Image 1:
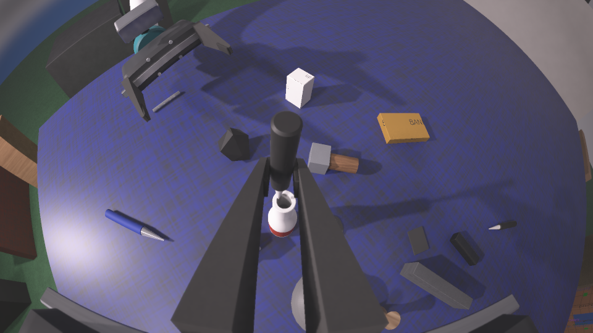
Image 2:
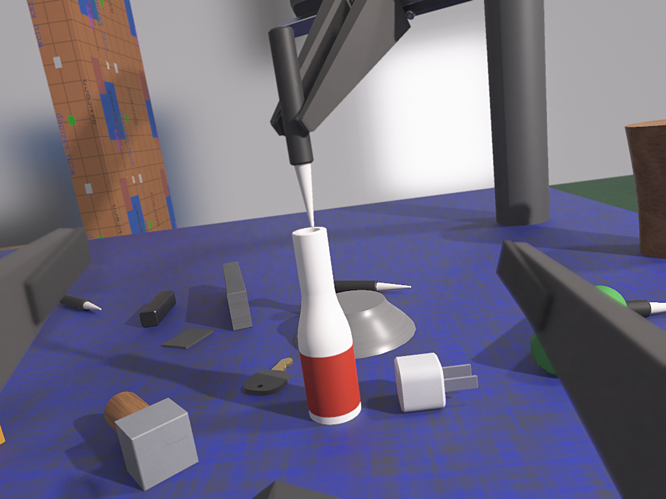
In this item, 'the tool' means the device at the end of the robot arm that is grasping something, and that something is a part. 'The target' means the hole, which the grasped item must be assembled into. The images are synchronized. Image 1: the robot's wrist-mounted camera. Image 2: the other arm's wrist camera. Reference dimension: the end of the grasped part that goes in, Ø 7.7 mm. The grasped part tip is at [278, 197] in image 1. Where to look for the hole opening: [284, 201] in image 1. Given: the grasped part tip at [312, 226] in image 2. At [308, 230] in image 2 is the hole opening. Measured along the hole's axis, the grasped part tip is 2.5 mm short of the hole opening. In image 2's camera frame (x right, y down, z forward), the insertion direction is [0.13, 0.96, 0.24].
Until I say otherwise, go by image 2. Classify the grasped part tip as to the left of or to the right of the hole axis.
Right
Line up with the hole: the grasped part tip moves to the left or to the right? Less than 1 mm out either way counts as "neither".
Left
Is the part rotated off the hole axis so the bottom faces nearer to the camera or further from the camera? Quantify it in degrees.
1° nearer
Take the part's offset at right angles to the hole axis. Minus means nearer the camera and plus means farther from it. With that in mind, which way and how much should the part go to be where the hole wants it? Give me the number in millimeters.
+4 mm
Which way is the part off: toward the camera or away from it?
Toward the camera, 4 mm.
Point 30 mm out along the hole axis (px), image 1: [285, 186]
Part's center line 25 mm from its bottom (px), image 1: [279, 185]
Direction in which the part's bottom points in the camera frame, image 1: [-0.10, 0.42, 0.90]
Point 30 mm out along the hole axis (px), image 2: [299, 168]
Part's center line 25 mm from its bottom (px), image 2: [303, 174]
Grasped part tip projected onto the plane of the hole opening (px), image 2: [313, 231]
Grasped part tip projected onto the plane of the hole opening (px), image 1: [278, 198]
